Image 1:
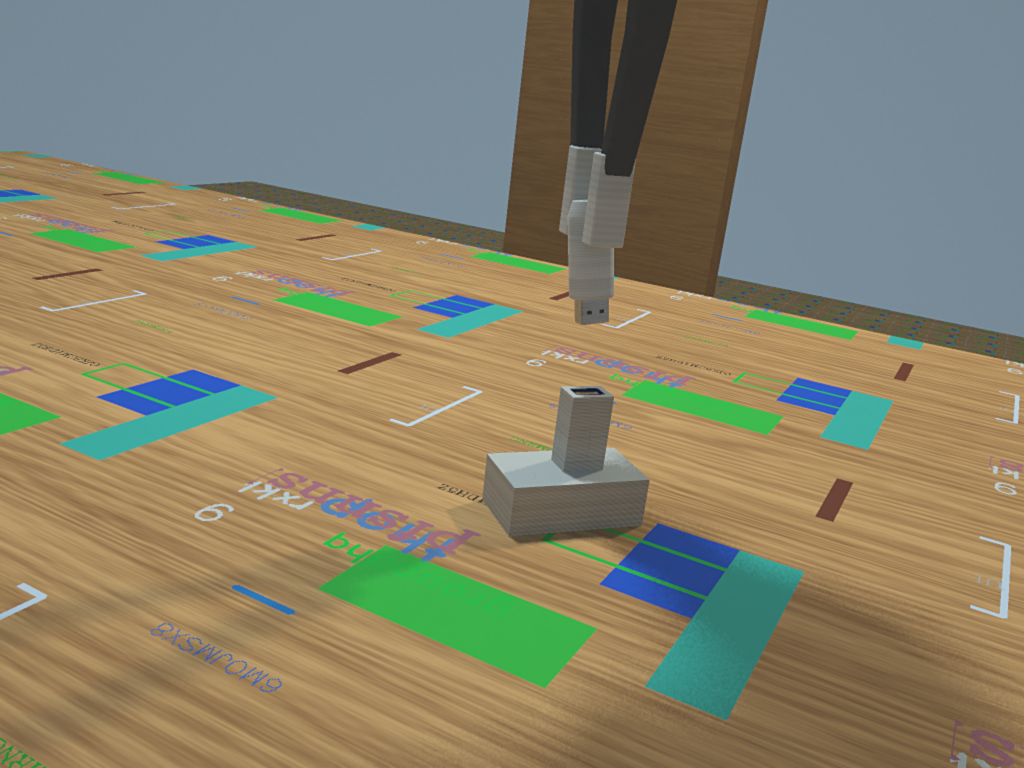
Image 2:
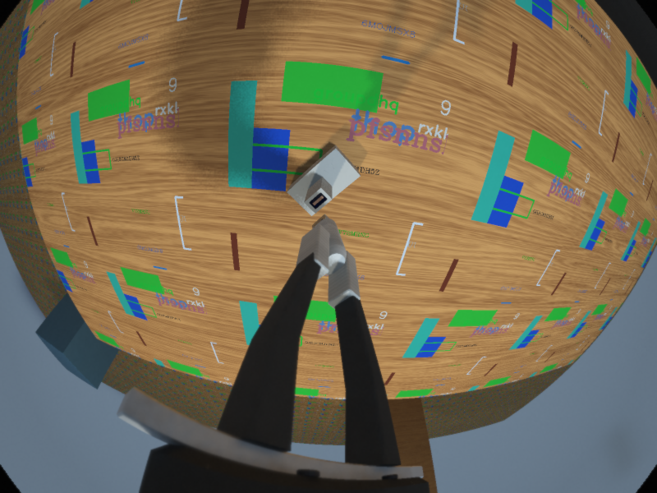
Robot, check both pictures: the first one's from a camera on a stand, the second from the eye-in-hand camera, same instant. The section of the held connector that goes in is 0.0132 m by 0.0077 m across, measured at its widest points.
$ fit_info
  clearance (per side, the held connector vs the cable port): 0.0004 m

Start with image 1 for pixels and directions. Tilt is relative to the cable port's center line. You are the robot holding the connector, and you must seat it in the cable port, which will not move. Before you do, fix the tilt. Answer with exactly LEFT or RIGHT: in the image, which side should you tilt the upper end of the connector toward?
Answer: RIGHT
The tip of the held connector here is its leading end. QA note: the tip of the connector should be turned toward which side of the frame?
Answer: Left
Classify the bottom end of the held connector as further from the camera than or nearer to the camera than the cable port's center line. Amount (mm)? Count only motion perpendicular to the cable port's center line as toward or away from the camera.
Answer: Further, 6.9 mm
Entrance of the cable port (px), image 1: (587, 391)
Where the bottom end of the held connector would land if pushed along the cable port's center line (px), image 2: (322, 207)
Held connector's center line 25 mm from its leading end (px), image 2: (326, 240)
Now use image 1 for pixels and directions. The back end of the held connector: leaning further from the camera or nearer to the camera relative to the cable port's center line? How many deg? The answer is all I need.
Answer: Further, 2.7 degrees
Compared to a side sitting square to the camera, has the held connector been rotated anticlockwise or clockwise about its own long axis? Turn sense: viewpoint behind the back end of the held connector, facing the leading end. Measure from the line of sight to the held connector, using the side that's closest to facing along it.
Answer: Anticlockwise
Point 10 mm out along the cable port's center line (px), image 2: (317, 205)
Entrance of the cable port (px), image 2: (318, 200)
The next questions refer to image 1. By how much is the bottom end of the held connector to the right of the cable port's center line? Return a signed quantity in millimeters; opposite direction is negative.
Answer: -2.3
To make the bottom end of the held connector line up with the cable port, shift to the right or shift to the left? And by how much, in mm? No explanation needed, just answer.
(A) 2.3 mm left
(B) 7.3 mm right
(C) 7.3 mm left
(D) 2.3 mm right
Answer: D
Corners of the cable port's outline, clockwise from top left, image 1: (568, 388), (597, 388), (605, 394), (576, 395)
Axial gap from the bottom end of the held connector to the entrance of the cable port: 29.2 mm
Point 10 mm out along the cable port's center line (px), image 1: (590, 369)
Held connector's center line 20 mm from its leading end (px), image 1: (591, 276)
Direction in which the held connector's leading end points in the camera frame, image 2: [-0.14, -0.53, 0.84]
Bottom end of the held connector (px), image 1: (591, 322)
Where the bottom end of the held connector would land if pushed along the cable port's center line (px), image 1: (582, 385)
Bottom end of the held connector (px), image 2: (321, 222)
